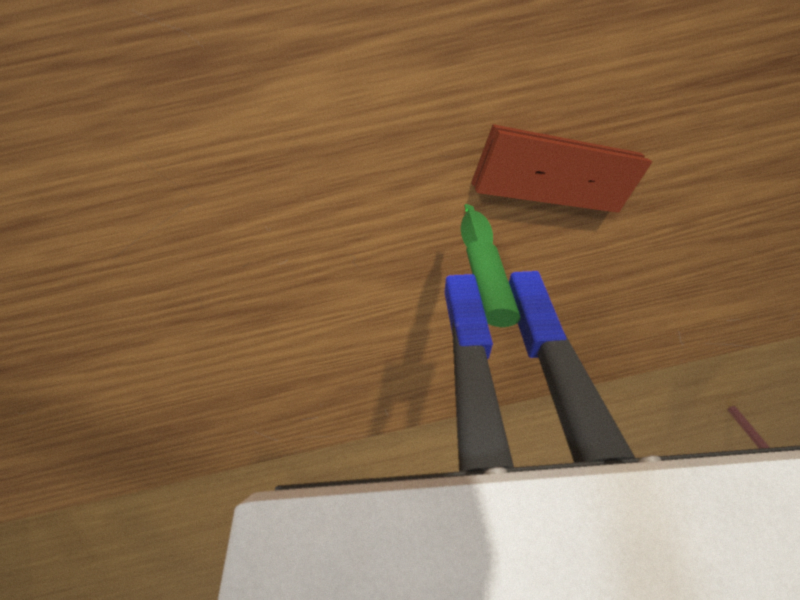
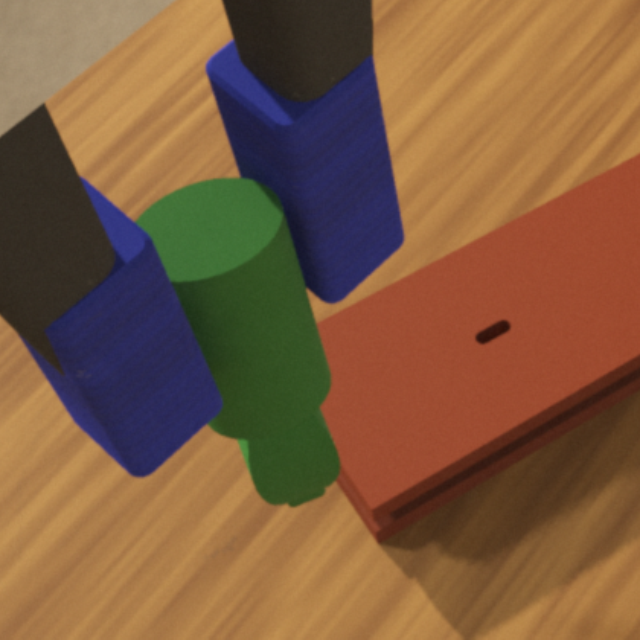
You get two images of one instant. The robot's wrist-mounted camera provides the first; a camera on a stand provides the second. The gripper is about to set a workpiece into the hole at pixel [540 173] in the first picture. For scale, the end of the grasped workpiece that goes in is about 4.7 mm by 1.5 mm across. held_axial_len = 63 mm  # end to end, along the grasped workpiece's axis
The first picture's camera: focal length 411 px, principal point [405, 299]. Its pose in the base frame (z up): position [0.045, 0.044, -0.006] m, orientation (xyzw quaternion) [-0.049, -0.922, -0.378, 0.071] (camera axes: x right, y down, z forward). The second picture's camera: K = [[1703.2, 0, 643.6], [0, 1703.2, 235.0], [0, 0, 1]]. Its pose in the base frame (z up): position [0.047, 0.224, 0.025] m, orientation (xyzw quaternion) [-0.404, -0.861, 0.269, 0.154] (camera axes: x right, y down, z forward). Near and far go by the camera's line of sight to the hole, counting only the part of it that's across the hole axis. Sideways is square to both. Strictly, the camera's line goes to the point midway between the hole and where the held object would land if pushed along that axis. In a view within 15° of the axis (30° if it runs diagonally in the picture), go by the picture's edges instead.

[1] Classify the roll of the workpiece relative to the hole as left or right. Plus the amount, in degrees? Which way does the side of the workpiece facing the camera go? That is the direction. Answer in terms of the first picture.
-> Right, 10 deg
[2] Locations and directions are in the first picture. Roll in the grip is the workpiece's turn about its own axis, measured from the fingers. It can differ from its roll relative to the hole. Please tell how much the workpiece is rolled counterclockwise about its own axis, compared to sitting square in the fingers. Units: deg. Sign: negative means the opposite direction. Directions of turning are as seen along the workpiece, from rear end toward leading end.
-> -24
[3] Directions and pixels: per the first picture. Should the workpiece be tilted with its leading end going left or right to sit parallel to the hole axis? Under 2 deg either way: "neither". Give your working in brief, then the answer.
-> Leading end at [468, 206]
50 mm back along its center line: [493, 289]
If it were straight, that would be at [508, 281]
The difference has a component of 16.4 px left
At about 2.87 px/mm, that's 16.4 / 2.87 = 5.7 mm
Its rear end leans asin(5.7 / 50) = 7° that way, so its leading end points right
So: Left
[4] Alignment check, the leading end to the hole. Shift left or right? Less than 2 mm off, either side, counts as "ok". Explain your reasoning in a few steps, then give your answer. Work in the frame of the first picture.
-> Leading end at [468, 206], hole at [540, 173]
Gap along the axis ≈ 12.6 mm
Pushed straight in, it lands at [461, 191]
Its miss has a component of 75.6 px left
Scale that way ≈ 2.31 px/mm
Offset = 75.6 / 2.31 = 32.7 mm
So: Right
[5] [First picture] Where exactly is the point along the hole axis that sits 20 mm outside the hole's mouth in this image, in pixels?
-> [558, 195]
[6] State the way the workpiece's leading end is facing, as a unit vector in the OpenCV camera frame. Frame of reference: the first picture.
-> [-0.07, -0.74, 0.66]
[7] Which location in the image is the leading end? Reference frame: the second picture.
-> [306, 496]
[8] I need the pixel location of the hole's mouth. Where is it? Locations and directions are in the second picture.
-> [493, 331]
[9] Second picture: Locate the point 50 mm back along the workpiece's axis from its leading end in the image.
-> [232, 300]
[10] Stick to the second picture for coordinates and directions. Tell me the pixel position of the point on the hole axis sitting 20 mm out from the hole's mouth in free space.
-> [489, 245]
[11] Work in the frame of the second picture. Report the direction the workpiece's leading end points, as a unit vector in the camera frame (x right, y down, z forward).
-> [-0.04, 0.49, 0.87]
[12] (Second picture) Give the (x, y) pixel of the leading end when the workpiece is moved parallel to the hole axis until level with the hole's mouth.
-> [318, 544]
